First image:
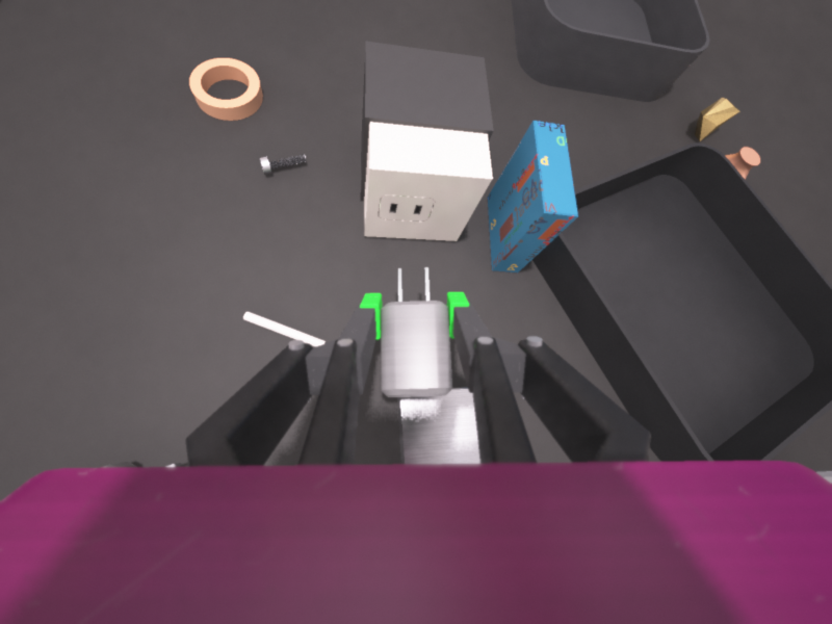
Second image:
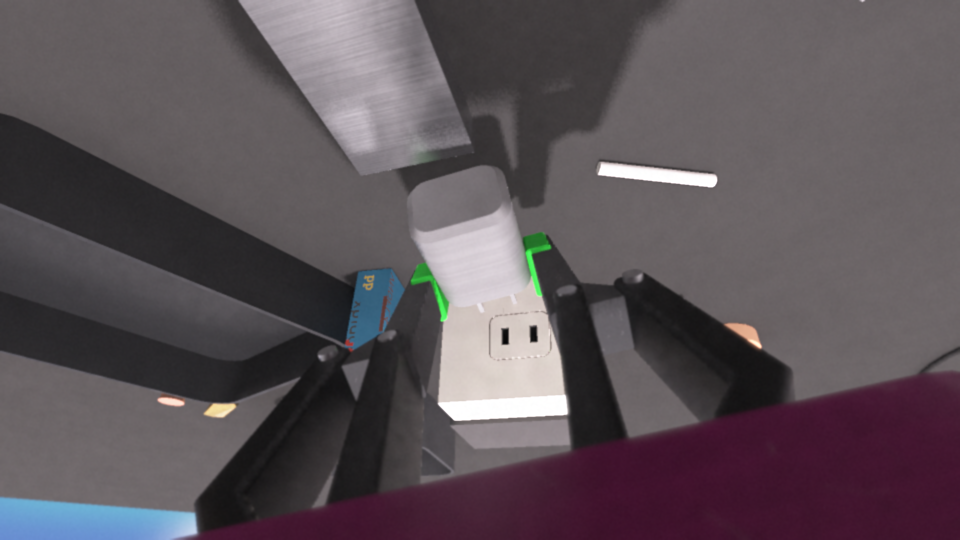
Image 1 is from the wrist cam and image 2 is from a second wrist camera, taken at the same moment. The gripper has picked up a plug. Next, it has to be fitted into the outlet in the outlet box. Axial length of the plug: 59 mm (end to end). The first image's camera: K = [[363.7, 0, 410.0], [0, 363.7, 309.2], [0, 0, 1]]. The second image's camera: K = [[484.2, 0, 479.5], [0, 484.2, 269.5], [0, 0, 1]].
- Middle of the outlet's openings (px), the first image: (405, 209)
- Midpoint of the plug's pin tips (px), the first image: (413, 270)
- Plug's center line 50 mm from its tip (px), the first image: (416, 375)
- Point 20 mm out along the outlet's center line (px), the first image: (406, 243)
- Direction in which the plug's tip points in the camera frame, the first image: [-0.03, -0.96, 0.28]
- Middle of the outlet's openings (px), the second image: (519, 335)
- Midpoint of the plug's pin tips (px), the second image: (497, 301)
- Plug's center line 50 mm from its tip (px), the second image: (463, 217)
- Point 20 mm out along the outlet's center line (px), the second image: (510, 314)
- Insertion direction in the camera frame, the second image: [0.24, 0.53, 0.81]
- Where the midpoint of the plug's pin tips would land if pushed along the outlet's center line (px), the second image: (514, 339)
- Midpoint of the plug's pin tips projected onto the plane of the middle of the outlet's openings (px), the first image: (410, 207)
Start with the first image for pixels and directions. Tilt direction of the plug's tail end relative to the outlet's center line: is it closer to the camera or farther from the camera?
Farther
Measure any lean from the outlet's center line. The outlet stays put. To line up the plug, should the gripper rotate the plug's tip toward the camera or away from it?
Rotate the tip 2° away from the camera.
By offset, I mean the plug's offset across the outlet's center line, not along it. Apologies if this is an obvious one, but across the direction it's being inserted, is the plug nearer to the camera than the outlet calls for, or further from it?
nearer
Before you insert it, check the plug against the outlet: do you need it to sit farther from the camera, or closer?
Farther
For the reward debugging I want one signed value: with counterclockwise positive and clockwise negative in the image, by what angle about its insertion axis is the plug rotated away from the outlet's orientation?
10°
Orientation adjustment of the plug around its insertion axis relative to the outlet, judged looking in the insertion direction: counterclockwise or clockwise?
clockwise
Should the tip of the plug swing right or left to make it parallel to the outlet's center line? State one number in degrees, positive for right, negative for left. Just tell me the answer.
0
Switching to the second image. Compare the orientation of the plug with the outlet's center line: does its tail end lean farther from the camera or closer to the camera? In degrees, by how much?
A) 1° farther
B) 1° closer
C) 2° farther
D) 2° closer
C
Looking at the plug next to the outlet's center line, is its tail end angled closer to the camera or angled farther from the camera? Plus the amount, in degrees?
Farther, 2°
